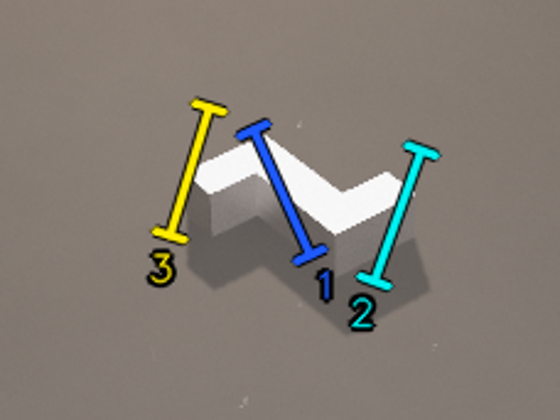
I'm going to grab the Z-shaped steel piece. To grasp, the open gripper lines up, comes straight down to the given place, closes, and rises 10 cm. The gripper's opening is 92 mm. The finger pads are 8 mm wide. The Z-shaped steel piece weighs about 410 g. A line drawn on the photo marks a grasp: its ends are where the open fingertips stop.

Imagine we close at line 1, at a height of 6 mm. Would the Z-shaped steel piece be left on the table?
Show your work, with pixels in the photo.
Open fingertips: [253, 129] and [310, 255]
Way in: a finger hits the Z-shaped steel piece at [322, 222].
Answer: Yes.
